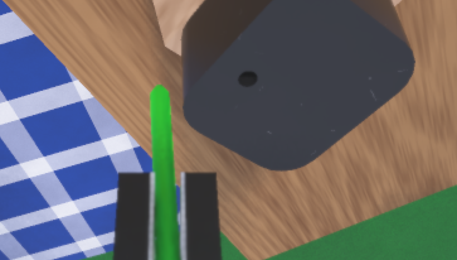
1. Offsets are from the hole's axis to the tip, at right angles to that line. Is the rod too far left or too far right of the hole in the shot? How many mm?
Left, 22 mm
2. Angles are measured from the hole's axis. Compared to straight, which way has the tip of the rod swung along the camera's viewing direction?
Away from the camera
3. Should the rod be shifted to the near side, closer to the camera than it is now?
No
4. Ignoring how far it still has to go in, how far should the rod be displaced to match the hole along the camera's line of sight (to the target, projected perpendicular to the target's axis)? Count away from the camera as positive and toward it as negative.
+6 mm
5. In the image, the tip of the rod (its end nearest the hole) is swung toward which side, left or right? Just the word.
left
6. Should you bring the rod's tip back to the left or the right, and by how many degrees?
The right, 3°
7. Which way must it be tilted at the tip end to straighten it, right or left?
right
